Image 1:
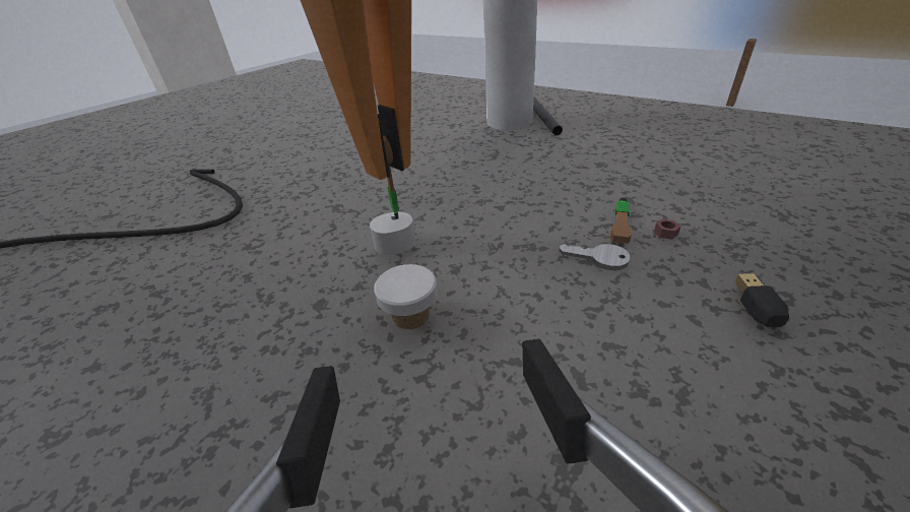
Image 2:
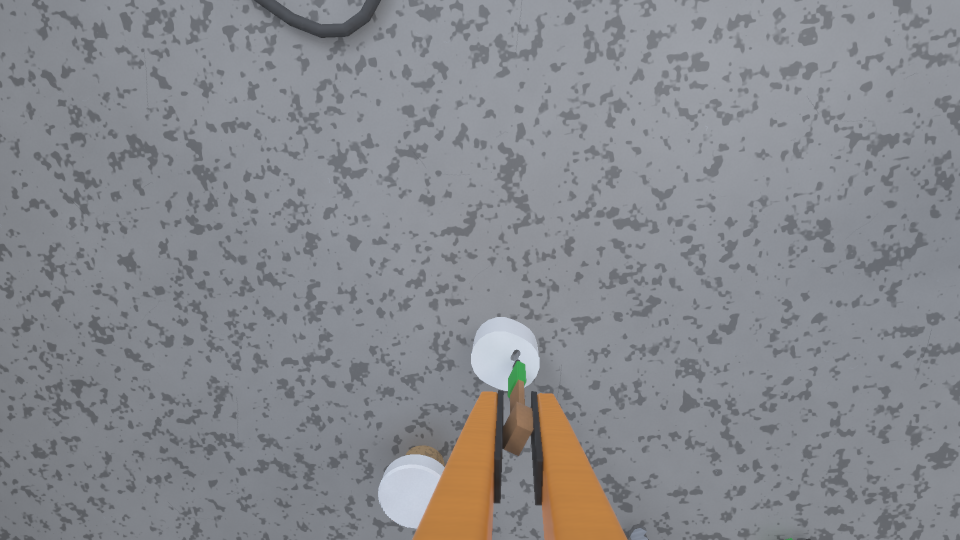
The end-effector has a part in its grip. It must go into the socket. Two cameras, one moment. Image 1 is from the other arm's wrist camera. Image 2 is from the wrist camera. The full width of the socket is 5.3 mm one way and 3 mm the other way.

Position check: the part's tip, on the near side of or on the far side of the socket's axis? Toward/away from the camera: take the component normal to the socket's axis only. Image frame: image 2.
far side
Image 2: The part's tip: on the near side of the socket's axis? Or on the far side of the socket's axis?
far side
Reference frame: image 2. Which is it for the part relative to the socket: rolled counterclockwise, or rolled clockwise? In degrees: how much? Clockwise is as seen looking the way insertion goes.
counterclockwise, 1°
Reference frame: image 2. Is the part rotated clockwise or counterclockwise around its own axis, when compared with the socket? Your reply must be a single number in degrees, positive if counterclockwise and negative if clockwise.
1
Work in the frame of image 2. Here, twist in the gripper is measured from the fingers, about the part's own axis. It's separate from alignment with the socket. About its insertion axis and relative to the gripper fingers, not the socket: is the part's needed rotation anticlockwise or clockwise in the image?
anticlockwise
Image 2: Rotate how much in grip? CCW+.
+25°
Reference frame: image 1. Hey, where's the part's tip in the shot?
[396, 217]
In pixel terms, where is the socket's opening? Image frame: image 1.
[393, 218]
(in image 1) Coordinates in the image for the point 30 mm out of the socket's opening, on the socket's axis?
[386, 177]
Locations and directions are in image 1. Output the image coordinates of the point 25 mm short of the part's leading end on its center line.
[390, 183]
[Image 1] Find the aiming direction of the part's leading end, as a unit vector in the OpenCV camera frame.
[0.07, 0.80, 0.60]
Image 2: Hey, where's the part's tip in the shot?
[516, 364]
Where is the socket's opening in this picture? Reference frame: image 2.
[515, 355]
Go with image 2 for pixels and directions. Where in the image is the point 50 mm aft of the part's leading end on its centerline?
[517, 433]
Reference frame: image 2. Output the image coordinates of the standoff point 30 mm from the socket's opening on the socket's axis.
[516, 390]
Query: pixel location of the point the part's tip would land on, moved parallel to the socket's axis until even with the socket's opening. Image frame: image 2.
[516, 362]
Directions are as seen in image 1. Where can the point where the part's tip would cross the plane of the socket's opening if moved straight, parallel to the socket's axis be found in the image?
[397, 219]
